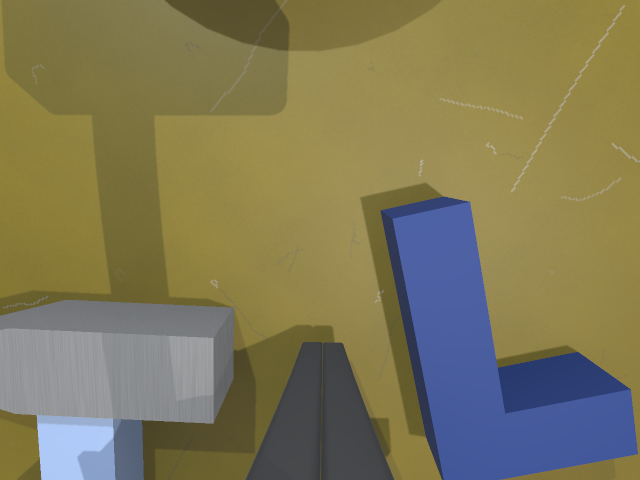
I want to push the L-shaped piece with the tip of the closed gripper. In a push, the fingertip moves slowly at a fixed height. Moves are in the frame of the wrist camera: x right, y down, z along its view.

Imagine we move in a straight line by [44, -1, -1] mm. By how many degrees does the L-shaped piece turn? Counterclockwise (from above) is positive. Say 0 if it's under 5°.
0
